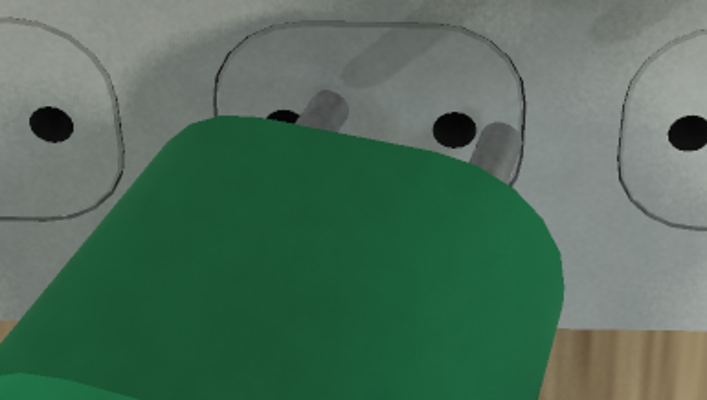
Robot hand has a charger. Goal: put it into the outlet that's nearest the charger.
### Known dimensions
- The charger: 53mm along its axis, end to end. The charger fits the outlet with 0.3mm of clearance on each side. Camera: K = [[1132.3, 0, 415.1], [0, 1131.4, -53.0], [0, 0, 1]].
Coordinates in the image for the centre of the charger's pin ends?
(415, 120)
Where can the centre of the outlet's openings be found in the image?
(369, 129)
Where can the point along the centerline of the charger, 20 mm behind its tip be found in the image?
(350, 244)
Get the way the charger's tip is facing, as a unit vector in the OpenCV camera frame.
[0.30, -0.44, 0.85]
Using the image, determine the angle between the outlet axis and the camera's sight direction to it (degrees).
35.9
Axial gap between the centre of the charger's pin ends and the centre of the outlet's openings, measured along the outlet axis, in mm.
4.9 mm
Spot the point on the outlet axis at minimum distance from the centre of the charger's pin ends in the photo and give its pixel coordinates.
(367, 155)
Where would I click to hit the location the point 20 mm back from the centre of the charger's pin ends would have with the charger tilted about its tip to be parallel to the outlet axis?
(411, 249)
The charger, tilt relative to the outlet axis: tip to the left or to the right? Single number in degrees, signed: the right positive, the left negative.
16.3
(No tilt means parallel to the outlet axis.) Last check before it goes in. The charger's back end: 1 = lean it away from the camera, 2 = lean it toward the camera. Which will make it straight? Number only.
2
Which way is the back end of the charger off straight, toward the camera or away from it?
Away from the camera, by 1.7°.
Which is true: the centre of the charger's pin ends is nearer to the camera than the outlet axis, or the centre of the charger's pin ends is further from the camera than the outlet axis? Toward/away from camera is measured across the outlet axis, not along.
nearer
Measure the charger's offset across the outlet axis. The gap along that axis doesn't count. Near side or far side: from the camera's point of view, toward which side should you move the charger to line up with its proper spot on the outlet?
Far side
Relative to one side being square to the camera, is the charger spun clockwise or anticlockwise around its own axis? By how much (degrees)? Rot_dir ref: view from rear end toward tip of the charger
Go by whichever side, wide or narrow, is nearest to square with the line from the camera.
22.0° anticlockwise
